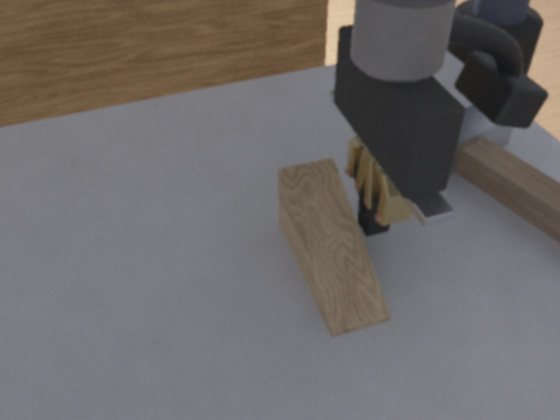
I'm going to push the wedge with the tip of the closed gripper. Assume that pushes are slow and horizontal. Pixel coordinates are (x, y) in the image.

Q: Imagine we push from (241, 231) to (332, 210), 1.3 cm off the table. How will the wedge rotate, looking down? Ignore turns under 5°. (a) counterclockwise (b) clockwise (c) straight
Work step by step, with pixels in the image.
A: In the image, it goes mostly right.
The center of mass is at (323, 235).
The push's line passes above the center of mass.
Pushing right, above the center of mass, turns it clockwise.
Answer: b
